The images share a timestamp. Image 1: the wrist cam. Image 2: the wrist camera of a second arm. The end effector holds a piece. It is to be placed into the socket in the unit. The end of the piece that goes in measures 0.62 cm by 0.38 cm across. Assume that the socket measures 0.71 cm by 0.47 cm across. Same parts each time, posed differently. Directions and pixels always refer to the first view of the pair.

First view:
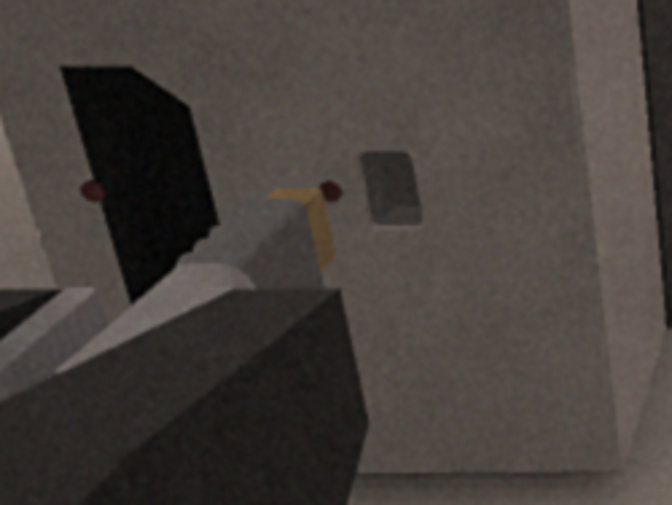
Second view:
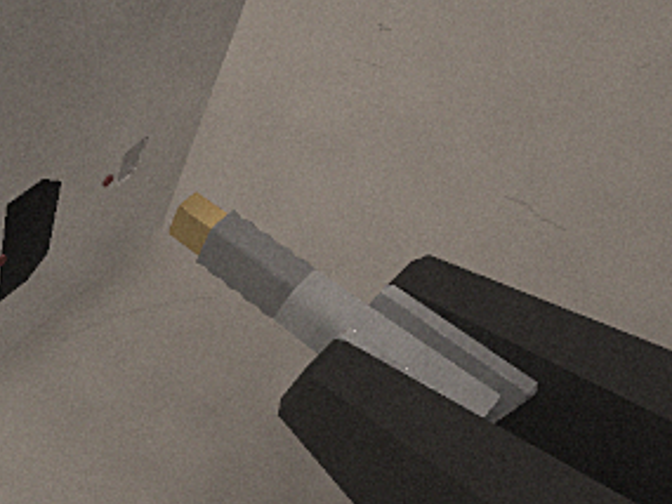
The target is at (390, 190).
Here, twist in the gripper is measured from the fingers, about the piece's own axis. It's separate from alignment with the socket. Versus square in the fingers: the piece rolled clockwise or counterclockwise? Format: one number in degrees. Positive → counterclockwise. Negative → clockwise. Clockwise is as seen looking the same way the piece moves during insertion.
0

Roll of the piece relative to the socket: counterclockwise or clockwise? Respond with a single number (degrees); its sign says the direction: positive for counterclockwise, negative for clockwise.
0

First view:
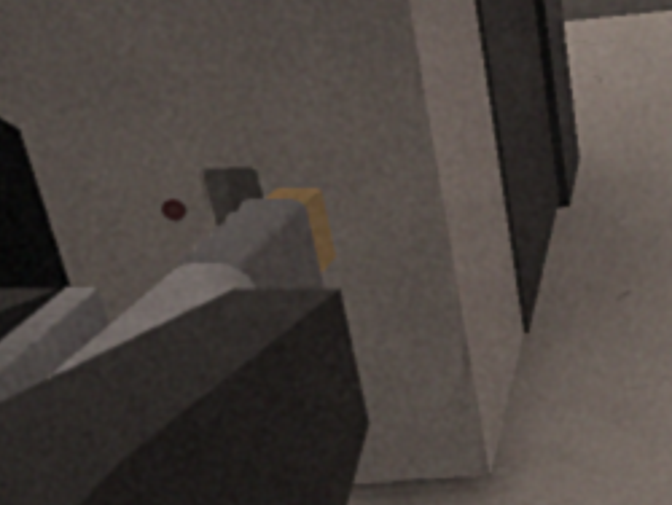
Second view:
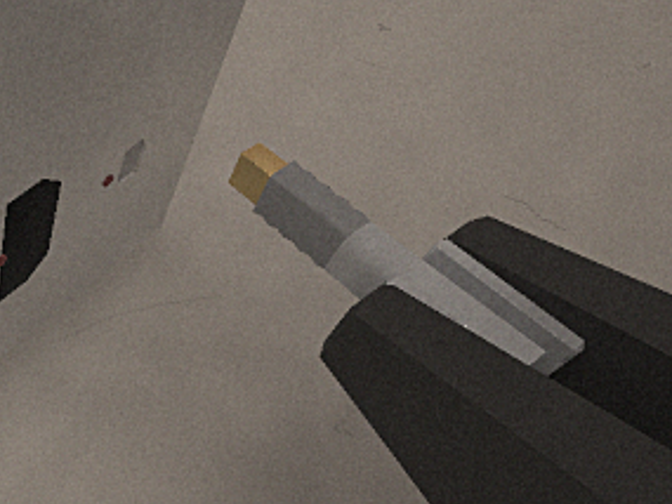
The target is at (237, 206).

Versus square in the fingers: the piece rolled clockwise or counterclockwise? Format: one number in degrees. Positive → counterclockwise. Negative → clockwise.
0

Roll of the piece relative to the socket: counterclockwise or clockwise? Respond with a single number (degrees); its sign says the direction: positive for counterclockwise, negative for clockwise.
0

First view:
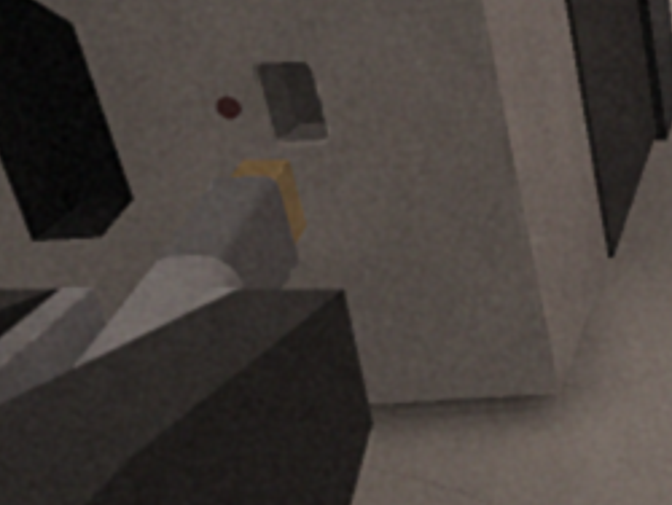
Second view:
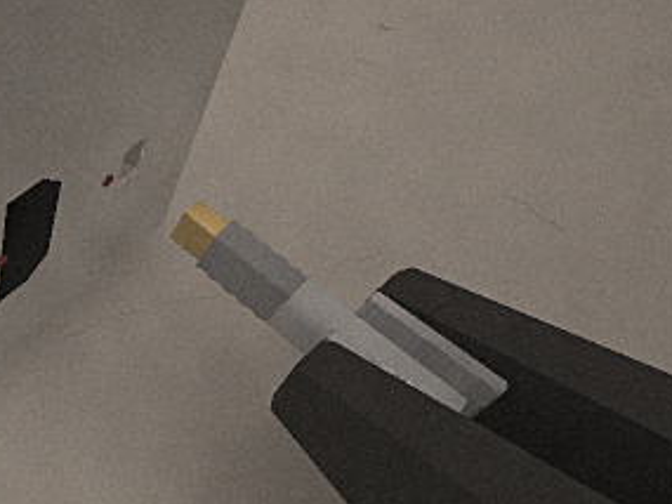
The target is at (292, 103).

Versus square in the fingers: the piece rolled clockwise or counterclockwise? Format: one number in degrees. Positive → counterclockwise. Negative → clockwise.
0

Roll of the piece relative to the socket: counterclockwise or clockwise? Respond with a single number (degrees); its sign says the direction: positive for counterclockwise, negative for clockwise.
-3

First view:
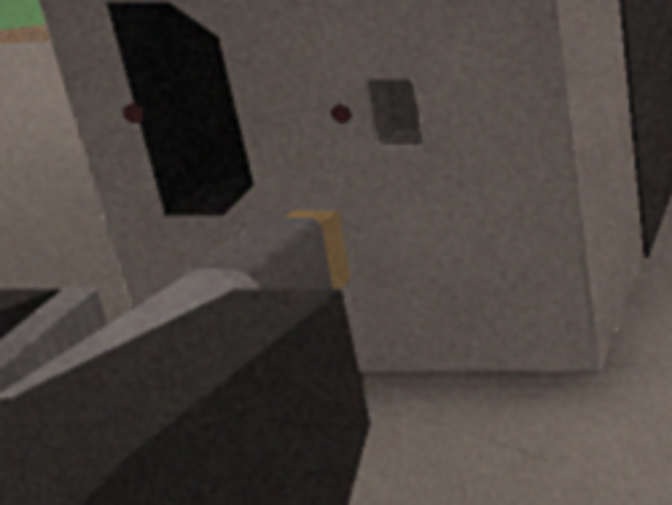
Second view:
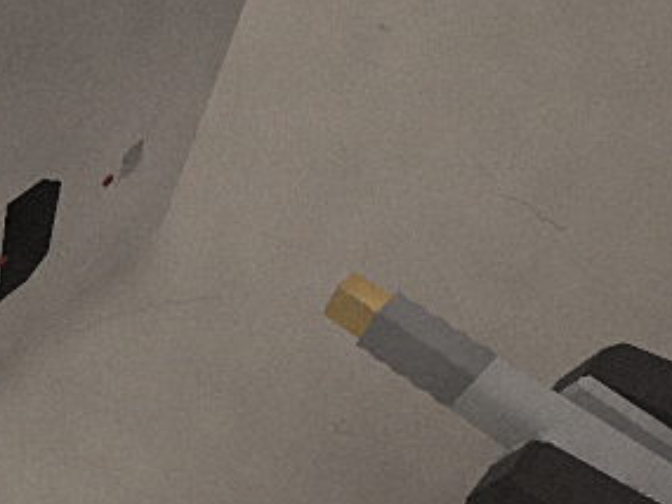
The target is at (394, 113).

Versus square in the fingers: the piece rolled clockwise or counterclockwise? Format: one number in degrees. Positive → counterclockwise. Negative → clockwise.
0

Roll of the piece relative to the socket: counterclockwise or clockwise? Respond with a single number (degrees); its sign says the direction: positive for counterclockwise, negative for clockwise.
0
